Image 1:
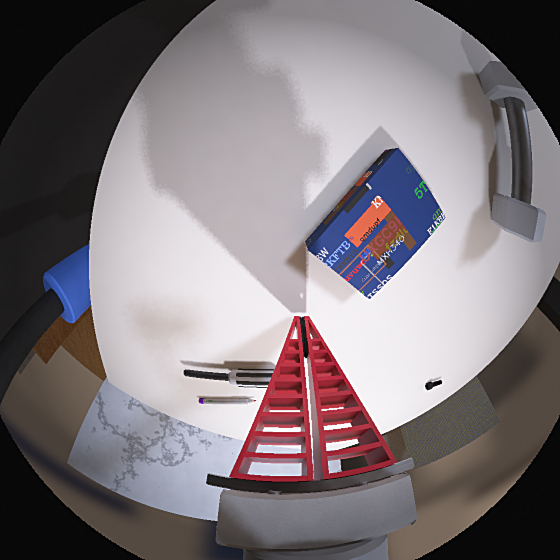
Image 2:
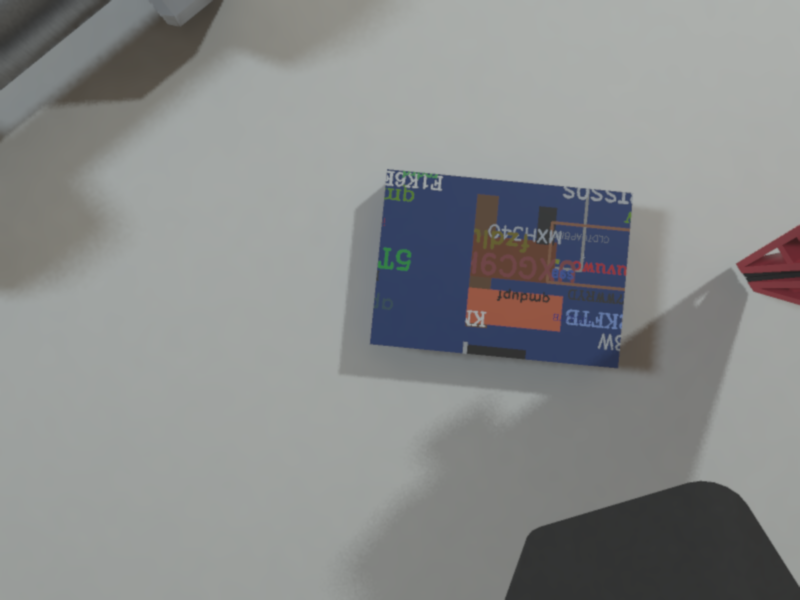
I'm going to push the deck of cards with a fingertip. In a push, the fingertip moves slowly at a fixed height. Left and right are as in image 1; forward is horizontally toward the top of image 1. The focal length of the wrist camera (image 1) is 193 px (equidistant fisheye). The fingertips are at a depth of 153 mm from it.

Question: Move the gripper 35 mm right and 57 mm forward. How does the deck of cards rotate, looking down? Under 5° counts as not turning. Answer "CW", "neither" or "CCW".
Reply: neither

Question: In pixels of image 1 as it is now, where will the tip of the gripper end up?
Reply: [357, 254]
